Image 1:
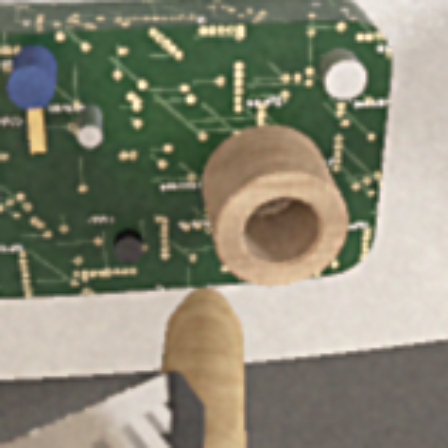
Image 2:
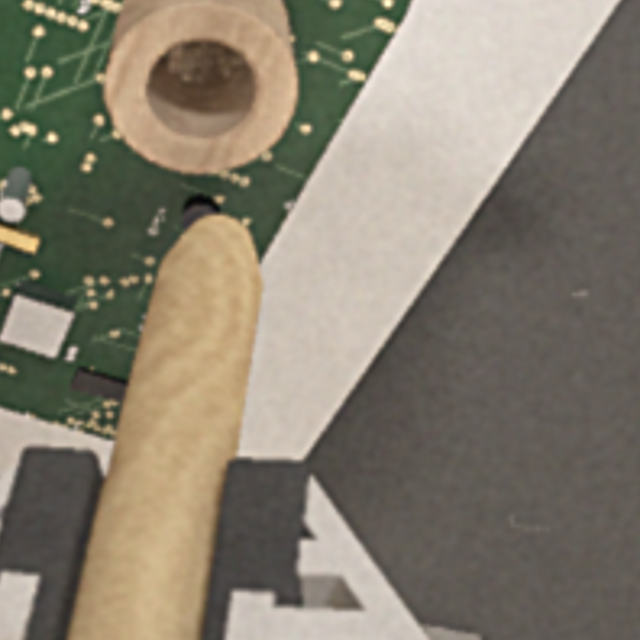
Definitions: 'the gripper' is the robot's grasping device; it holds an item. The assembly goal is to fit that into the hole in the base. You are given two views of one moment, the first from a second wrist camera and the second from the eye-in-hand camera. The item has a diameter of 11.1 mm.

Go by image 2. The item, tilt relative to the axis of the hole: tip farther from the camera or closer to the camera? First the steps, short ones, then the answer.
If it were straight, the item would be seen about 35° from end-on
It's seen about 42° from end-on
Its back end leans 42 - 35 = 7° farther from the camera, so its tip points closer to the camera
Answer: closer
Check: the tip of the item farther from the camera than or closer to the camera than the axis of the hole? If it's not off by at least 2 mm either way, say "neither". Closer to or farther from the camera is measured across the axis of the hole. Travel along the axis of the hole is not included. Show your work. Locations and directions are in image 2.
Image 2: tip at [219, 240], hole at [200, 92]
Image 1: tip at [205, 307], hole at [282, 232]
Let g be the gap along the axis, d the offset away from image 2's camera, and s the offset to the right in image 2
s ≈ 2.0 mm
In image 2 it looks 16.1 mm out along the axis: 0.45 g + 0.89 d - 0.02 s = 16.1
In image 1 it looks 6.7 mm out along the axis: 0.58 g + 0.08 d + 0.81 s = 6.7
Solving: g = 6.7 mm, d = 14.7 mm
Answer: farther
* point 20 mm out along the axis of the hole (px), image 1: [311, 315]
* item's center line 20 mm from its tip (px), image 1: [201, 390]
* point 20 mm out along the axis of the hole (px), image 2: [199, 192]
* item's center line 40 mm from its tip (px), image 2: [155, 554]
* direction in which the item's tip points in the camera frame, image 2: [0.02, -0.67, 0.74]
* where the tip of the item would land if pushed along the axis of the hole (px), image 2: [219, 207]
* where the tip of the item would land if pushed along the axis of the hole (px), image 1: [200, 281]
